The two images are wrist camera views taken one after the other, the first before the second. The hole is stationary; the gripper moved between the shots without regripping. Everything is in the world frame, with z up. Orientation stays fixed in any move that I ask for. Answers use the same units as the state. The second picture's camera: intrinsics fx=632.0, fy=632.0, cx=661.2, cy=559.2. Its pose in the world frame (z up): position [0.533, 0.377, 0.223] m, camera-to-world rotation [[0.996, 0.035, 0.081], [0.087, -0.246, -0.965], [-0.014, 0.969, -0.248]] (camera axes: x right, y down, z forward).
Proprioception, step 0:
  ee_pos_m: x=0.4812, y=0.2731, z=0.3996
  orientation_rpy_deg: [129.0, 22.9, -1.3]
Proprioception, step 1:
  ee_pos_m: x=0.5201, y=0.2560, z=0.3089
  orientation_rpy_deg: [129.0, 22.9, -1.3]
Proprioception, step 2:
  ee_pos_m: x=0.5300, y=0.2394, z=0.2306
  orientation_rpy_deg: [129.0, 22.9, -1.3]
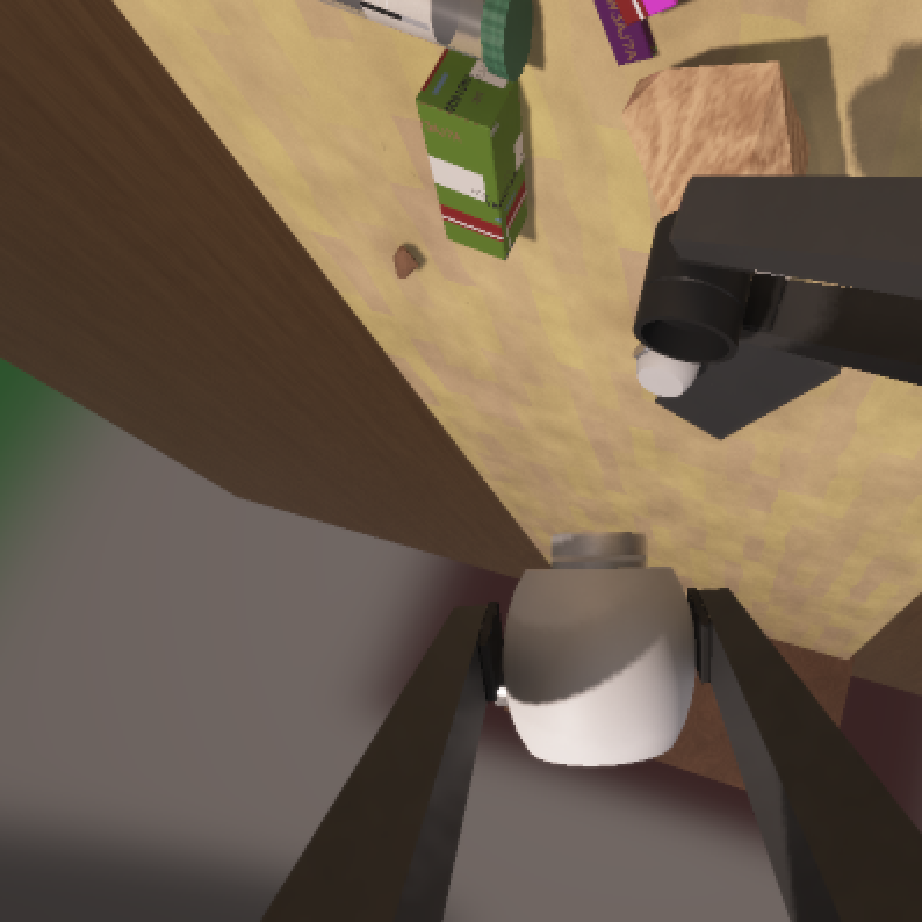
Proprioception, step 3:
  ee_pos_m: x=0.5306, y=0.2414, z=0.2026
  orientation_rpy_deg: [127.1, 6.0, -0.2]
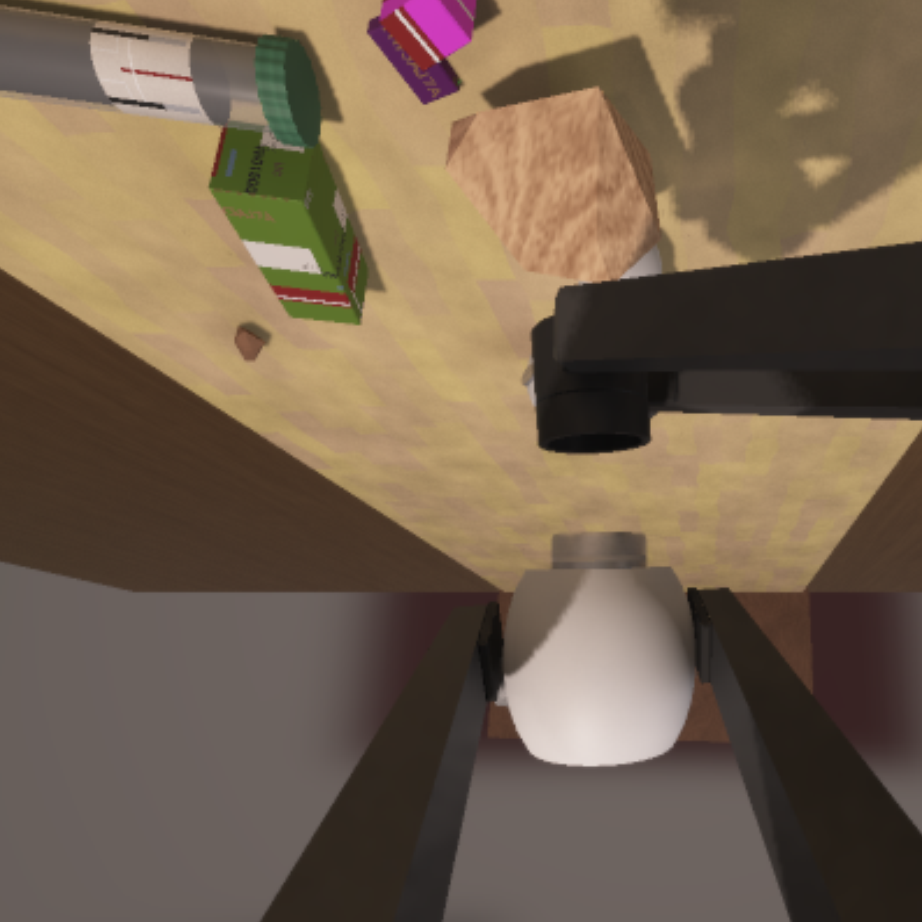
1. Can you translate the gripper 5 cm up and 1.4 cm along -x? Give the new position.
x=0.5166, y=0.2414, z=0.2526
